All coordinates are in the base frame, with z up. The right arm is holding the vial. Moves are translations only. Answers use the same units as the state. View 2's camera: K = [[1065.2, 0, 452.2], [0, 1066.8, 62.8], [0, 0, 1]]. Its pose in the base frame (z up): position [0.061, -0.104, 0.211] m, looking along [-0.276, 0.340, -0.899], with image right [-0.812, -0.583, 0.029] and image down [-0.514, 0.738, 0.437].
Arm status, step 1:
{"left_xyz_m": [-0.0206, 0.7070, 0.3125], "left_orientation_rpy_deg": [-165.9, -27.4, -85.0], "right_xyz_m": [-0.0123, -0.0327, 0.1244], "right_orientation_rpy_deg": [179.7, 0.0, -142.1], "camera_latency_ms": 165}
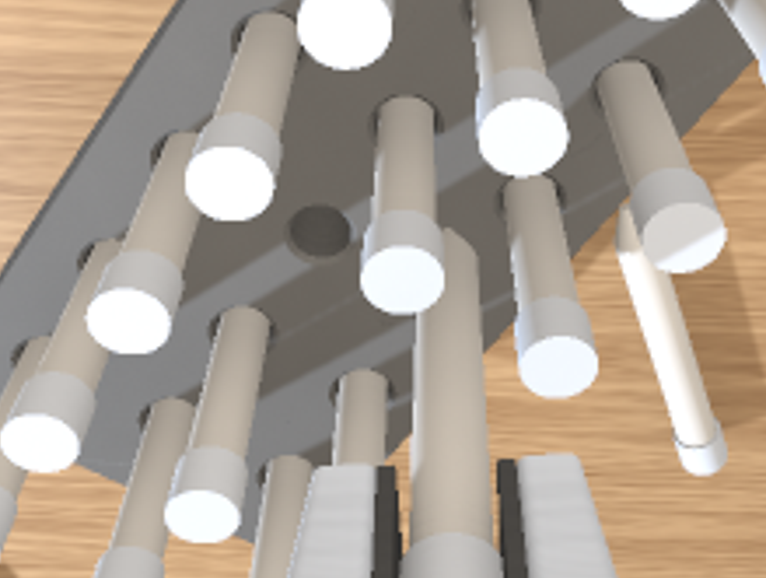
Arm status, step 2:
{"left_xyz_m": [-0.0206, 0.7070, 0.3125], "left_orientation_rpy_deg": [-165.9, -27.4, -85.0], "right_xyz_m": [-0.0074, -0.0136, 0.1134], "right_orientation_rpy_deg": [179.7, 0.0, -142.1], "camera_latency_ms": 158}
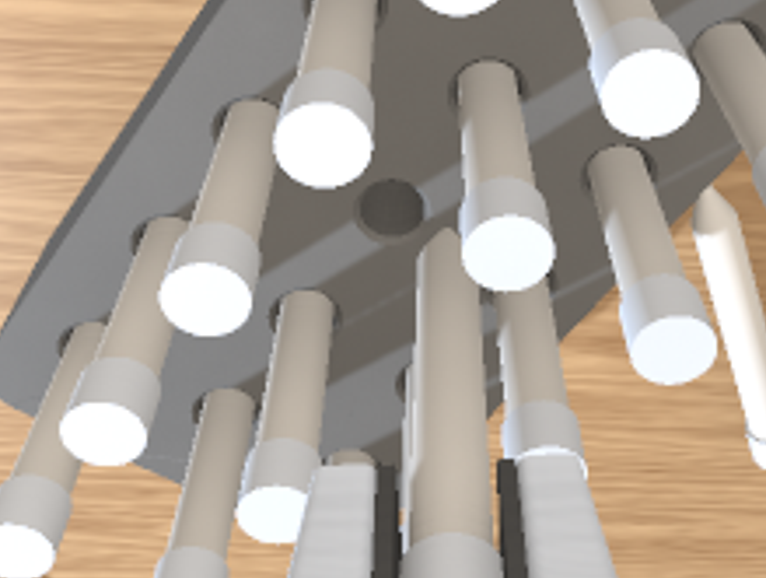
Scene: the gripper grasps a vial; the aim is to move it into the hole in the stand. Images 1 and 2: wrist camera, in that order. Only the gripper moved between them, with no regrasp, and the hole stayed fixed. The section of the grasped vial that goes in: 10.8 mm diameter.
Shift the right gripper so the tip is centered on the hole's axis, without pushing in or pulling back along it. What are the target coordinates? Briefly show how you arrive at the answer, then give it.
Now at [-0.0074, -0.0136, 0.1134]
Move by [0.0101, 0.0037, 0.0000]
x: -0.0074 + 0.0101 = 0.0027
y: -0.0136 + 0.0037 = -0.0099
z: 0.1134 + 0.0000 = 0.1134
Answer: [0.0027, -0.0099, 0.1134]

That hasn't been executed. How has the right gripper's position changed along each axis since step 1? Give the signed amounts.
[0.0049, 0.0191, -0.0110]
